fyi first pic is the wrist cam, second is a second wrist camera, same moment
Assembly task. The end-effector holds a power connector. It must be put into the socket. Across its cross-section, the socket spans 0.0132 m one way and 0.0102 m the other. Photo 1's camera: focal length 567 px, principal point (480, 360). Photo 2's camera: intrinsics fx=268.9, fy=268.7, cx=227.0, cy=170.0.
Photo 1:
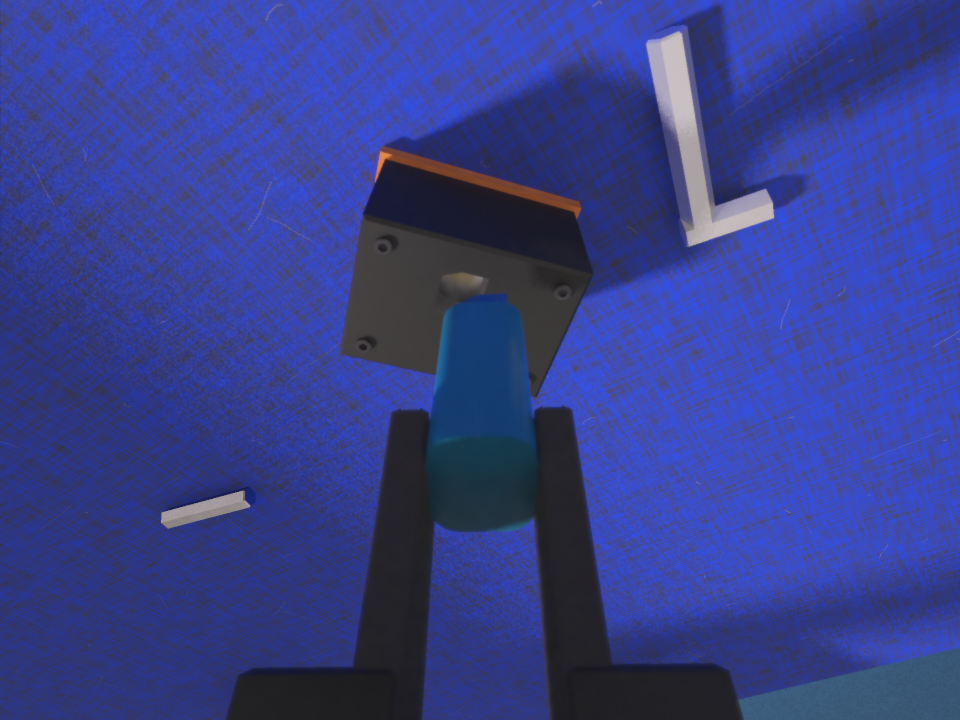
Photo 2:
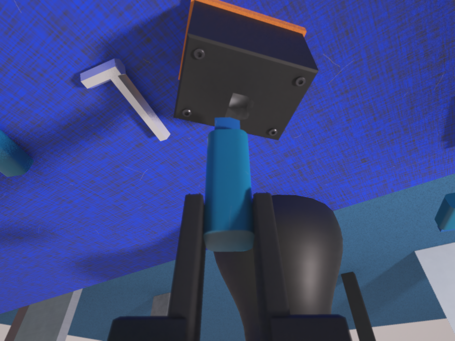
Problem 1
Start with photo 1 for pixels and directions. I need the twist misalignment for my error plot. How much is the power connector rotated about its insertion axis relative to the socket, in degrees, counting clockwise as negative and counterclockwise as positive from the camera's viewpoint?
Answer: 17°
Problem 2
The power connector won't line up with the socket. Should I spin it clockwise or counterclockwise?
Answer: Spin it 17° clockwise.
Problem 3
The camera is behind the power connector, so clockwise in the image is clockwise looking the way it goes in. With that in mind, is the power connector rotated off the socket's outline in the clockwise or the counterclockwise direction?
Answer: It's rotated off in the counterclockwise direction.
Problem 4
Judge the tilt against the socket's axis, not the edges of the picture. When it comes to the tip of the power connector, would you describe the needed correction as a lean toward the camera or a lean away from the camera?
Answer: Toward
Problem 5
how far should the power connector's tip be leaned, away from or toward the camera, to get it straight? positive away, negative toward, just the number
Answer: -6°
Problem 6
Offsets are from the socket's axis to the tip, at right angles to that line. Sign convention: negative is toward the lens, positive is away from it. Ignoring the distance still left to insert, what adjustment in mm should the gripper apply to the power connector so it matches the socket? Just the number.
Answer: 2
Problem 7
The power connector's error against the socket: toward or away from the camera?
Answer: Toward
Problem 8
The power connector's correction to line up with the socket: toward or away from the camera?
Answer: Away
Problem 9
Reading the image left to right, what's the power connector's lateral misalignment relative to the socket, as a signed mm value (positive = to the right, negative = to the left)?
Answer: +5 mm
